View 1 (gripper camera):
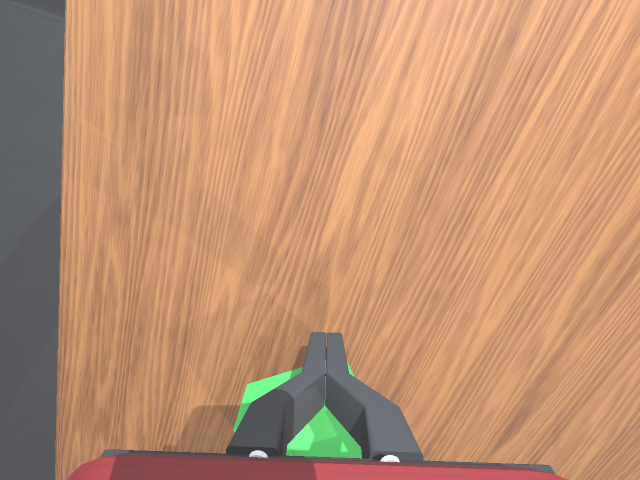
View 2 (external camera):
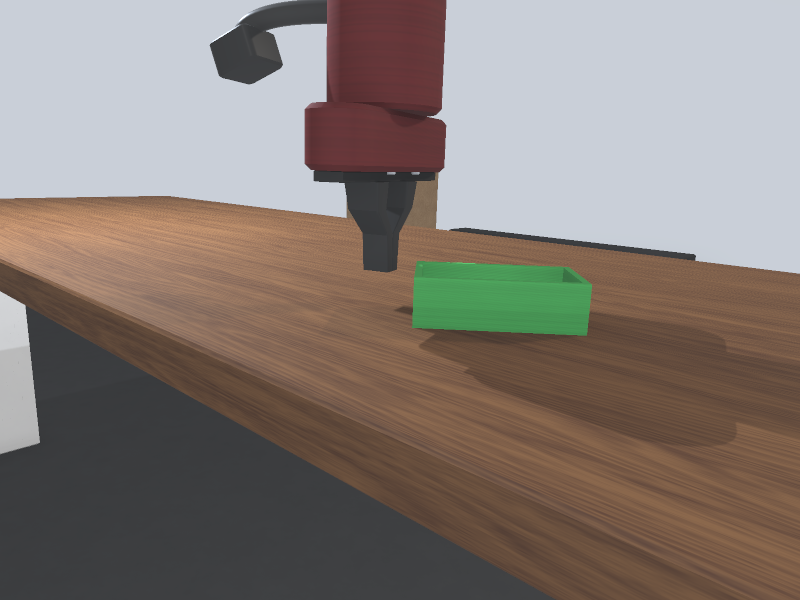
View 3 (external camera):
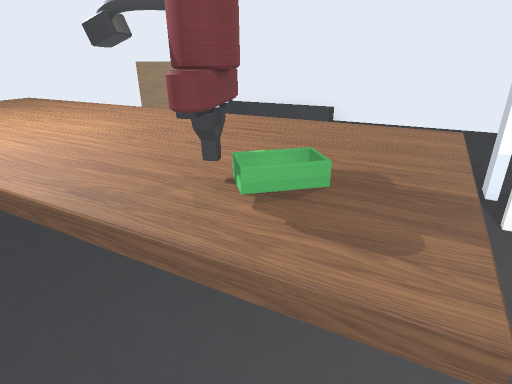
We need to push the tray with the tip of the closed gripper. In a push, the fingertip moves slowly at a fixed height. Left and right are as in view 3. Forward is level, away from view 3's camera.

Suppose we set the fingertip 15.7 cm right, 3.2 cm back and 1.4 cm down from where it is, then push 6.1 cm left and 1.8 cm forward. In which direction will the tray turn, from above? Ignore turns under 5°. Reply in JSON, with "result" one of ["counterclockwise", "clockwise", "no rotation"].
{"result": "no rotation"}
